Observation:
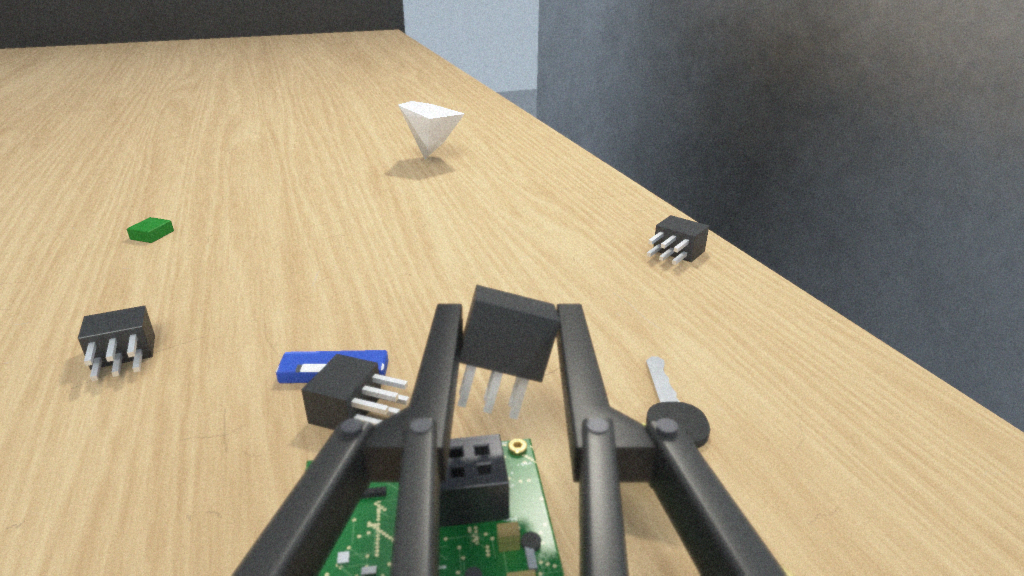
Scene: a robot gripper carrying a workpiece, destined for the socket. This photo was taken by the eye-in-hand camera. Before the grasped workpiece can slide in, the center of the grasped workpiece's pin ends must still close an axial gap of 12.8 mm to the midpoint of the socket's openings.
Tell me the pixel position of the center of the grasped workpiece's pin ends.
(487, 405)
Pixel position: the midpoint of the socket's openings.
(456, 461)
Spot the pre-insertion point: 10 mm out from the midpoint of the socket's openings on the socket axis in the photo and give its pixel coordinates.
(455, 436)
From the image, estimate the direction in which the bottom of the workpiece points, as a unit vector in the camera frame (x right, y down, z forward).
[-0.26, 0.94, 0.24]
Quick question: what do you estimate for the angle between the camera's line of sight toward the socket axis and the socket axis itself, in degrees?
45.4
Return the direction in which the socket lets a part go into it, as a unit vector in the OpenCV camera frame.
[0.00, 0.87, 0.49]
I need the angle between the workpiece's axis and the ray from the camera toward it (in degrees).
65.6
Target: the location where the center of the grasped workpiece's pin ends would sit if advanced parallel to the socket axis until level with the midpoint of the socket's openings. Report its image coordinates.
(488, 436)
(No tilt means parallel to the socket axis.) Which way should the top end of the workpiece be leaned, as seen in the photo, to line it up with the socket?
Left
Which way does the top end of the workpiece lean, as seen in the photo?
Right
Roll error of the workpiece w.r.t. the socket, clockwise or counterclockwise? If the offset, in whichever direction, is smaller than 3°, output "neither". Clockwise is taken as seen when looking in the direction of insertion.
clockwise
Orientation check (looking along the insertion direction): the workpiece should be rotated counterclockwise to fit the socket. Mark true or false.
True
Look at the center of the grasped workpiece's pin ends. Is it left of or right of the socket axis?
right
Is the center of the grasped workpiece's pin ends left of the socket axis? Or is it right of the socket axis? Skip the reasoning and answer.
right
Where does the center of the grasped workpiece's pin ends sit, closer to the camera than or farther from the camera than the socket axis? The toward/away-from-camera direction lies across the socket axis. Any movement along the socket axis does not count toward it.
farther
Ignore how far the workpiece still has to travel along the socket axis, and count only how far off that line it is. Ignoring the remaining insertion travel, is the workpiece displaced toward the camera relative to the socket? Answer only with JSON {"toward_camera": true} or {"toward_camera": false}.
{"toward_camera": false}
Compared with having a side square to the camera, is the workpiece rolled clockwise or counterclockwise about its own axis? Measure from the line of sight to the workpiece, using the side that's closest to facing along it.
counterclockwise
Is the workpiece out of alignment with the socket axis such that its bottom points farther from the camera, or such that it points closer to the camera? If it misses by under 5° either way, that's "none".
closer
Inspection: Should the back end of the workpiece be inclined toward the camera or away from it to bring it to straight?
The back end should be inclined 14.1° toward the camera.
